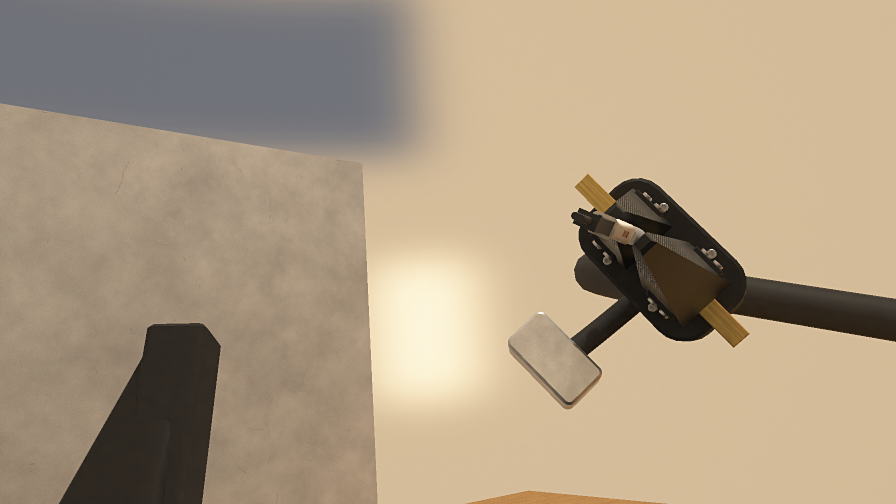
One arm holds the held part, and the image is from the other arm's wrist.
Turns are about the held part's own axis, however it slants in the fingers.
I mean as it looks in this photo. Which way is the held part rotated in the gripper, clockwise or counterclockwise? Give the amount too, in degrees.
21° counterclockwise
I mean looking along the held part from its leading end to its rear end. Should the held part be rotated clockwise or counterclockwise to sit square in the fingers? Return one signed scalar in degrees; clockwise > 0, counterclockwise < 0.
21
